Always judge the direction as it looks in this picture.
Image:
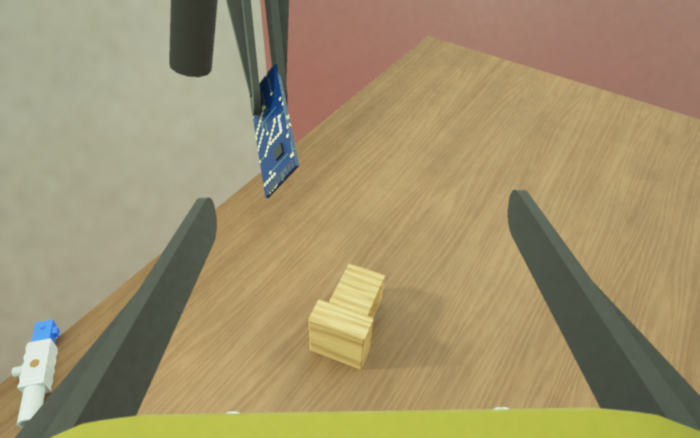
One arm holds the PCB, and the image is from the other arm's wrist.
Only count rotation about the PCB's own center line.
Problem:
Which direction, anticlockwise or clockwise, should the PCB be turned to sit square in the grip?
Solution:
anticlockwise
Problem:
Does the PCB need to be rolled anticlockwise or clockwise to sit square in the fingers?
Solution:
anticlockwise
